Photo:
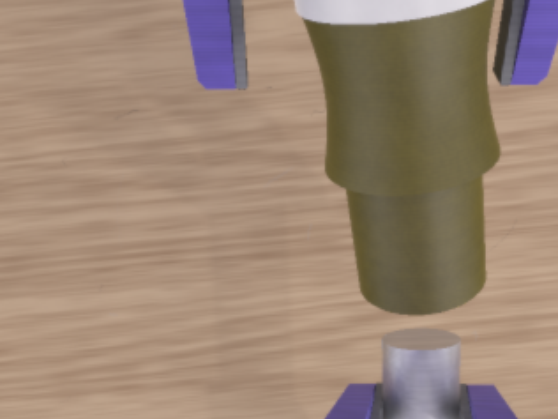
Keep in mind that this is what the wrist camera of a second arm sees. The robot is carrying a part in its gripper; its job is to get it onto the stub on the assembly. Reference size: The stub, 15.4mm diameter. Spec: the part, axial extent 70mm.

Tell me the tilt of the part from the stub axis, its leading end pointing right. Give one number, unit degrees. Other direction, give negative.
4

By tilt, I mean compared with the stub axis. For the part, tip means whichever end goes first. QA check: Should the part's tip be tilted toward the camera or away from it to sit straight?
The tip should be tilted 20° toward the camera.

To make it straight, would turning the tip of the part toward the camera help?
Yes

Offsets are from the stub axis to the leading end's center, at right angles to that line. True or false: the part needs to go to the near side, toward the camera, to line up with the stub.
False

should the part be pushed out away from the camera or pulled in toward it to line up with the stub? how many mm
pushed out away from the camera, 11.6 mm

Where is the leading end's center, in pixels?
(422, 280)

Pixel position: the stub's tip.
(421, 338)

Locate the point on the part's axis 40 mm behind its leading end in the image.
(402, 48)

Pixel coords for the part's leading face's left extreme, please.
(360, 284)

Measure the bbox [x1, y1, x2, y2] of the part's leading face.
[359, 248, 485, 316]

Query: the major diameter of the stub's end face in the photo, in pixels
79 px

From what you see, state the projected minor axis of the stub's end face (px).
22 px

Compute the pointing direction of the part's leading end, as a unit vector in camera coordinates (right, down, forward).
[0.12, 0.82, 0.57]

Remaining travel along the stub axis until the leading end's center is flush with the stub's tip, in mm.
14.0 mm

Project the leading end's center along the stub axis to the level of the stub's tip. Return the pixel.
(422, 356)

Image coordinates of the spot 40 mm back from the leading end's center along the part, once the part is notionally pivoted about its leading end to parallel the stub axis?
(423, 38)
